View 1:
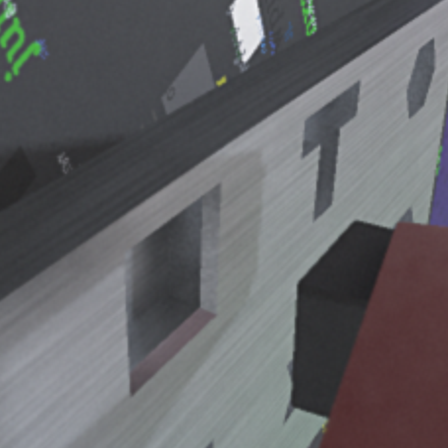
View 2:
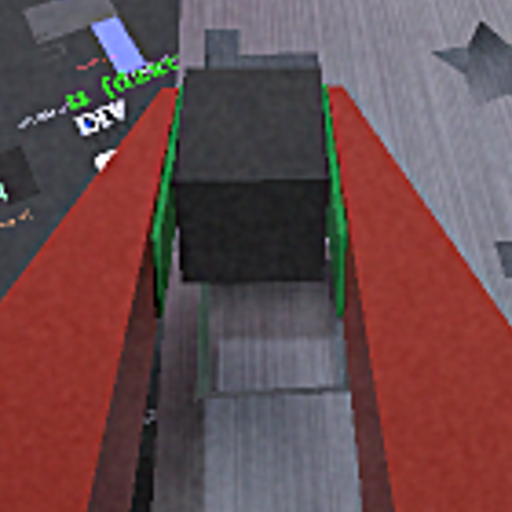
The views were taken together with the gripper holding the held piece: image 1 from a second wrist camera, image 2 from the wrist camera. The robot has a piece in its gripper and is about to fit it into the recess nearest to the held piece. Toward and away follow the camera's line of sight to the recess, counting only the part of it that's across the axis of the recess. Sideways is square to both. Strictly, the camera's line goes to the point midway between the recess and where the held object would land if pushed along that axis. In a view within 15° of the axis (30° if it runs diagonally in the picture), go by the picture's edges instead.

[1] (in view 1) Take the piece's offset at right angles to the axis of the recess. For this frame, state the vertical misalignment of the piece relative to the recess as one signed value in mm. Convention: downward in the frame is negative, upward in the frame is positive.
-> +4 mm
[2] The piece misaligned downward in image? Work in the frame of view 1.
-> No
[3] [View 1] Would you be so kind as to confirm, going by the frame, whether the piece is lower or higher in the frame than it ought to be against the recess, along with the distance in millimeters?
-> Higher, 4 mm
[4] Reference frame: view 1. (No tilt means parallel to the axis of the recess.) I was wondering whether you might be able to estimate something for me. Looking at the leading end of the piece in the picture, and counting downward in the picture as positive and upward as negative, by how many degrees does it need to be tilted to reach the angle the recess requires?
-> -3°
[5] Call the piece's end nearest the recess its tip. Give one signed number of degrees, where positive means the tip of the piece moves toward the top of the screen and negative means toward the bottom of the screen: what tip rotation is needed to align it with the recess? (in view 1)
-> 3
